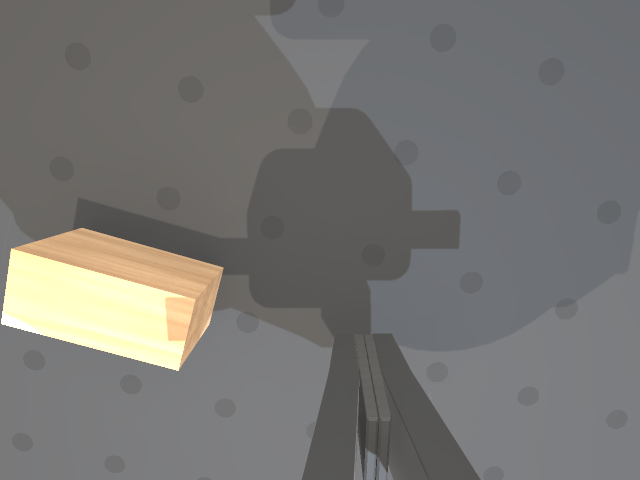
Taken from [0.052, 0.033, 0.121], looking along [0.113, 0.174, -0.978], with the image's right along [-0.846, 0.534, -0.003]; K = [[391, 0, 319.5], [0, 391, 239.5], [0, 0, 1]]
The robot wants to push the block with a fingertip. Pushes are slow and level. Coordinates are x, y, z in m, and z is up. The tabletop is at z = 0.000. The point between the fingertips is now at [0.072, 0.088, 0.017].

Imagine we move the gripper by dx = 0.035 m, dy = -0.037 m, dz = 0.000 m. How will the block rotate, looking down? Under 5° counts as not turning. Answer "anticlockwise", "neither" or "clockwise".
neither
